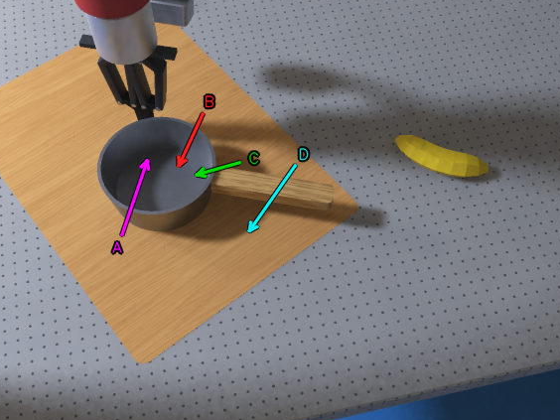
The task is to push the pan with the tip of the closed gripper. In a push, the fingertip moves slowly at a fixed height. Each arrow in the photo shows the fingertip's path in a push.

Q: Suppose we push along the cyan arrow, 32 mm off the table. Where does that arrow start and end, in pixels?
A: From (295, 165) to (249, 230)

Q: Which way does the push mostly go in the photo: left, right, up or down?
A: down

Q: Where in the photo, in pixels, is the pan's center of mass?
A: (170, 180)

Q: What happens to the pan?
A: It slides, and turns clockwise by about 35° (seen from above).
